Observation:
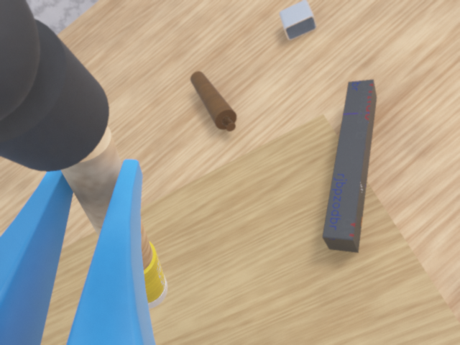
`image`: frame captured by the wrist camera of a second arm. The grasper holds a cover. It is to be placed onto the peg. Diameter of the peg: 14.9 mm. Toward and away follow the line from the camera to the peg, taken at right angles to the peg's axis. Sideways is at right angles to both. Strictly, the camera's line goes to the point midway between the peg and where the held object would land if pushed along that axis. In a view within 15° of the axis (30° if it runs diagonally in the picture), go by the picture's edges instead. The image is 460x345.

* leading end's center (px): (55, 118)
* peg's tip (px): (80, 139)
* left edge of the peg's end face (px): (50, 151)
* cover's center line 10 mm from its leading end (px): (26, 97)
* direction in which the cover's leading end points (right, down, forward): [0.08, 0.24, 0.97]
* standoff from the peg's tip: 13 mm
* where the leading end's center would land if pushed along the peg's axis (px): (75, 157)
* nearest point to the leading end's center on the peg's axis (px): (62, 99)
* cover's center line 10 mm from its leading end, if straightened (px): (36, 79)
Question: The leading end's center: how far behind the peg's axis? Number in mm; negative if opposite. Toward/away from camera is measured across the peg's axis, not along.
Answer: -5
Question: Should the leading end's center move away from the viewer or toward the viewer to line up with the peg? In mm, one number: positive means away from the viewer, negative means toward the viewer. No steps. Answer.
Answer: 5
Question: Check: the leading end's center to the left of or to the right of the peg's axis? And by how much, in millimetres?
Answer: 3 mm left
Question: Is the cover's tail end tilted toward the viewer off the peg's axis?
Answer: yes
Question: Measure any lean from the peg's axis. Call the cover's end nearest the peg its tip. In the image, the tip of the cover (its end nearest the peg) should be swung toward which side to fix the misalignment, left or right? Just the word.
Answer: left
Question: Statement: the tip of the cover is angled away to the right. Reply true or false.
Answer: true
